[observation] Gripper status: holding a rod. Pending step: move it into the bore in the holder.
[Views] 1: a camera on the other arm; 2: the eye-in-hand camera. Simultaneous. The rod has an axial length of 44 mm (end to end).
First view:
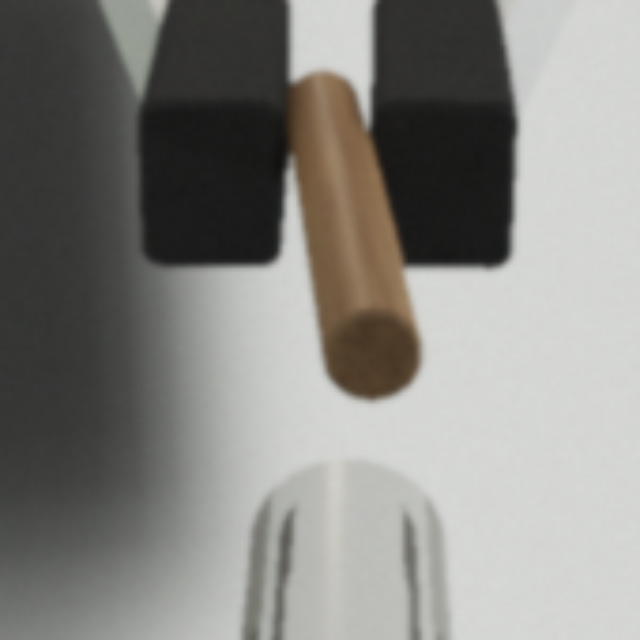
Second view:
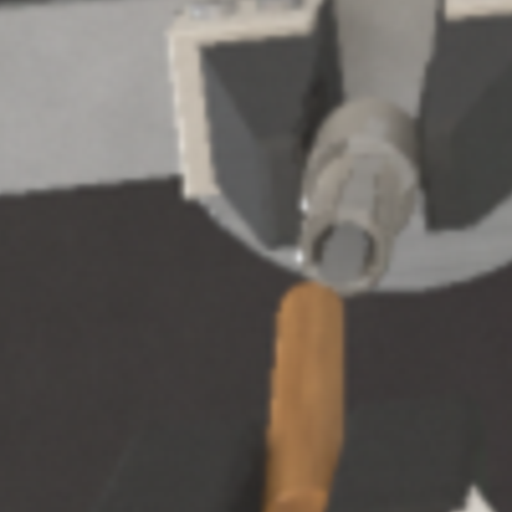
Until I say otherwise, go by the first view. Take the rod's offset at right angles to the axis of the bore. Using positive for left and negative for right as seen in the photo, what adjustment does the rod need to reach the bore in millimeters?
+1 mm

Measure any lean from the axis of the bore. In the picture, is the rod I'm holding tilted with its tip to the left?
No

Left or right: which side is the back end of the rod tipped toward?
Left

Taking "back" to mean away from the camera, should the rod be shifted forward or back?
back

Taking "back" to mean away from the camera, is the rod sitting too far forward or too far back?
too far forward

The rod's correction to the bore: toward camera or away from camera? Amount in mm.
Away from camera, 1 mm.
